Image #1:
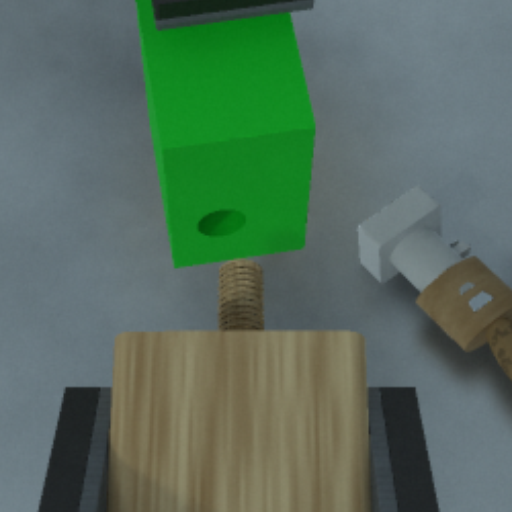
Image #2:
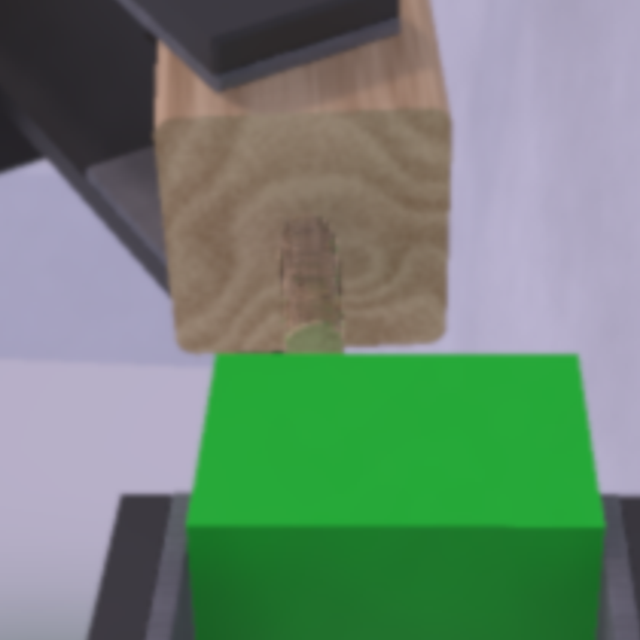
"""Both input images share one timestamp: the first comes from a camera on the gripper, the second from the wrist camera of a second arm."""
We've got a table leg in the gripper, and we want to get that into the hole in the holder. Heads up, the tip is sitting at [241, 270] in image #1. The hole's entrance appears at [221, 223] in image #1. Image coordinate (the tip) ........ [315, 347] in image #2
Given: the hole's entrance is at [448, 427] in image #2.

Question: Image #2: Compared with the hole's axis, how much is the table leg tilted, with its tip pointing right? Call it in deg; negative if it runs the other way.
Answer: 5

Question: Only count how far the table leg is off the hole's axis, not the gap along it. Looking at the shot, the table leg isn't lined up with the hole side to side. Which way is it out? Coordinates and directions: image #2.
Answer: Left

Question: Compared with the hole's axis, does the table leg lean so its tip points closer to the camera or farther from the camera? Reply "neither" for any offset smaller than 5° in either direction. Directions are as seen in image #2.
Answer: Farther

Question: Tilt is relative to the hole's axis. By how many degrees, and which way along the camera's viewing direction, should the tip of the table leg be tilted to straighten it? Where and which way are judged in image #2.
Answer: 10° toward the camera

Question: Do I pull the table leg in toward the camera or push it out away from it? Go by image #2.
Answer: Pull it in toward the camera, 0.6 mm.
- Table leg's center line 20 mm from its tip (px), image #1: [240, 406]
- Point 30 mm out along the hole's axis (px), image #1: [257, 412]
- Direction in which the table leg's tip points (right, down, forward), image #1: [0.01, -0.90, 0.43]
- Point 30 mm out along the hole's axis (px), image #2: [443, 273]
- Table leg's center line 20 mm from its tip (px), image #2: [307, 225]
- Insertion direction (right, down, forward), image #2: [-0.02, 0.60, -0.80]
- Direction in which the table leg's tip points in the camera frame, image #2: [0.06, 0.73, -0.68]
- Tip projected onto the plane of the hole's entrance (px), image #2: [308, 430]
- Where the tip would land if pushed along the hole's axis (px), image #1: [222, 174]
